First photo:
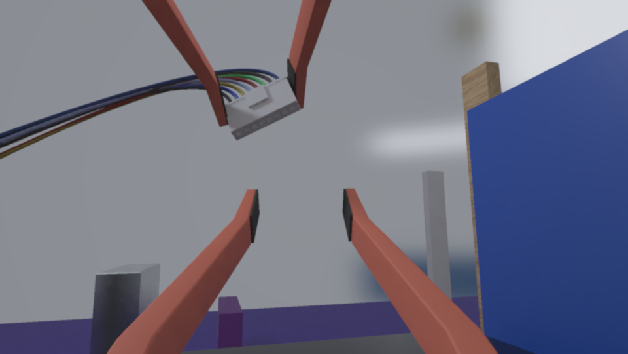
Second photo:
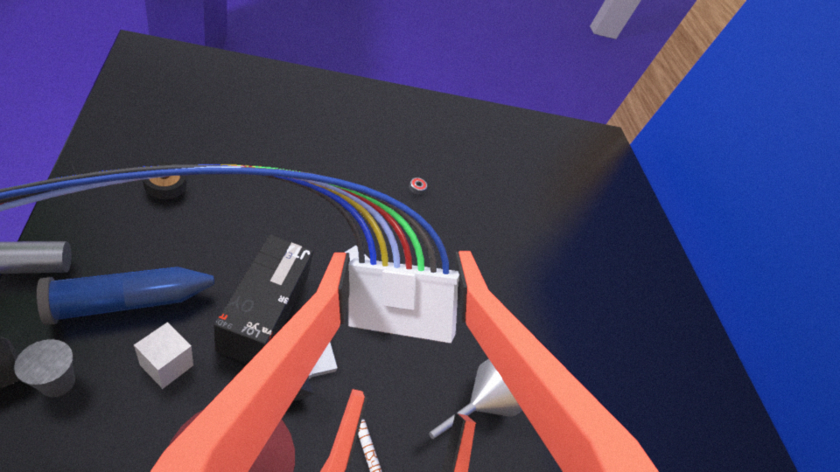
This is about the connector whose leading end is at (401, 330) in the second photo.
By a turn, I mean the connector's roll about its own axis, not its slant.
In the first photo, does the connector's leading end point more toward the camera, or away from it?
Toward

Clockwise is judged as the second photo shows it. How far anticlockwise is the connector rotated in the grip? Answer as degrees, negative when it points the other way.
-18
